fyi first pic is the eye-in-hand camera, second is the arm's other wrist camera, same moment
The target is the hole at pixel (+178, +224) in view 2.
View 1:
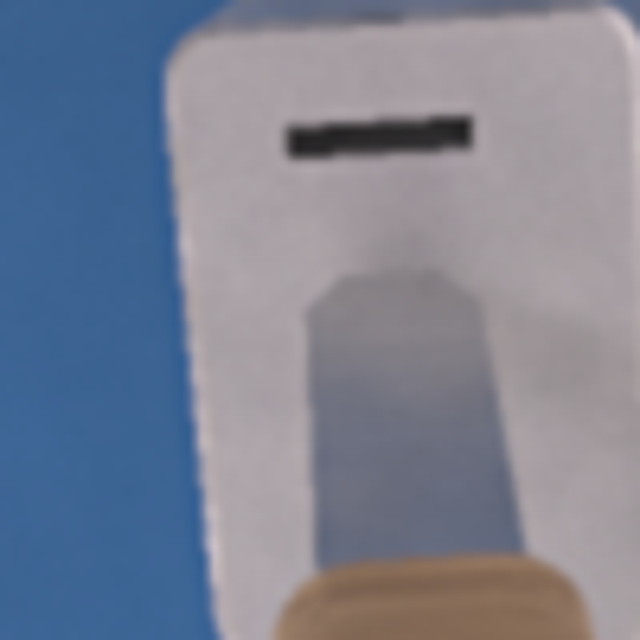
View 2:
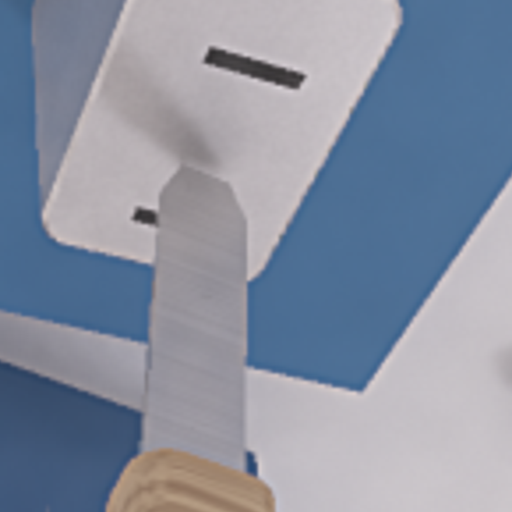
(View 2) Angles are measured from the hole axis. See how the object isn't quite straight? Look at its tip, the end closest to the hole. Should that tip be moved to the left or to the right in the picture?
Left

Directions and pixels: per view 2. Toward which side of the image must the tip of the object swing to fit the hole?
Left

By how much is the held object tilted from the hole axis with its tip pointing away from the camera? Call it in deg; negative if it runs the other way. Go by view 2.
10

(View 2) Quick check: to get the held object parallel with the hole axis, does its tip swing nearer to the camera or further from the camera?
nearer

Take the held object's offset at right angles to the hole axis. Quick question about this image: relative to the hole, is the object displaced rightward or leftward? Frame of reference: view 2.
It's displaced rightward.

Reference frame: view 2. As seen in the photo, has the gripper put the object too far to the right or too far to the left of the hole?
It has put it too far to the right.

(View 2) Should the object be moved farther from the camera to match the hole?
Yes

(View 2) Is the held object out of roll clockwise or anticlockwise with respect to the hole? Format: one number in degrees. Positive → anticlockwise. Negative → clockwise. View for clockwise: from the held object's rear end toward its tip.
-1
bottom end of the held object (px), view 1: (389, 276)
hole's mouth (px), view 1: (379, 137)
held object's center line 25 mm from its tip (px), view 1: (403, 402)
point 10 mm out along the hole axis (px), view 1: (357, 164)
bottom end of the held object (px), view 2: (205, 175)
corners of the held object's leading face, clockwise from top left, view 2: (182, 163), (229, 182), (227, 186), (180, 167)
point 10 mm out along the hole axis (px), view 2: (184, 276)
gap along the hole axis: 1 mm
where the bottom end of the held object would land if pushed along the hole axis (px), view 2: (204, 169)
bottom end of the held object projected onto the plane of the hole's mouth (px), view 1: (391, 273)

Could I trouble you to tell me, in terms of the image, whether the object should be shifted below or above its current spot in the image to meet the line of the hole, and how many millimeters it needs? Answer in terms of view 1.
Above, 9 mm

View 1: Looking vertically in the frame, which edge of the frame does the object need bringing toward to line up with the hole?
The top edge

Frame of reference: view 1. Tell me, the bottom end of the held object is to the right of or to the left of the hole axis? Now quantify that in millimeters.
1 mm right
